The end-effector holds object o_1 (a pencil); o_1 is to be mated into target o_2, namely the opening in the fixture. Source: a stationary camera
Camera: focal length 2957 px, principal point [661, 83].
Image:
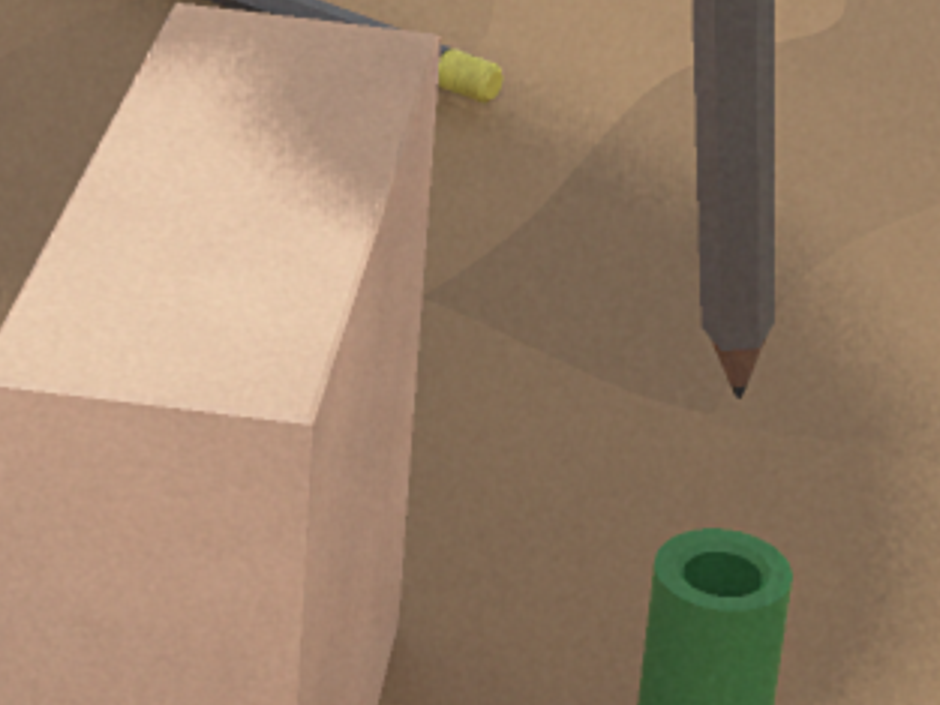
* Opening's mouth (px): [723, 568]
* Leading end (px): [739, 396]
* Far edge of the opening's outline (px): [726, 546]
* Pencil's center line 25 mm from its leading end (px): [736, 233]
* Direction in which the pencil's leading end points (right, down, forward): [0.03, 0.71, 0.70]
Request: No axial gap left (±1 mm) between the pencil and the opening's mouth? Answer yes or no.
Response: No
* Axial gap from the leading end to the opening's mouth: 22 mm
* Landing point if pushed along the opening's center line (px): [716, 573]
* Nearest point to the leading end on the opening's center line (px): [746, 391]
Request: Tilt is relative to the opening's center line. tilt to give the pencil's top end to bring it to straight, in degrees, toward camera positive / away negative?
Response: -19°
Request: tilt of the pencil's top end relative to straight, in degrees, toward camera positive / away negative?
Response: +19°
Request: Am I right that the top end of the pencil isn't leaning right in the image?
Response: Yes
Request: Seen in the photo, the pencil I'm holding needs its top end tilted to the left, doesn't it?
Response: No
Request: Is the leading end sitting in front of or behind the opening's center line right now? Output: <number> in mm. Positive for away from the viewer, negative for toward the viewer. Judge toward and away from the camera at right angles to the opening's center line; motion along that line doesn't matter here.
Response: -1
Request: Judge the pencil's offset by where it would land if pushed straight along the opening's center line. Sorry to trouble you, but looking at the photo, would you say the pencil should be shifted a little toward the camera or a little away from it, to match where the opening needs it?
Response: away
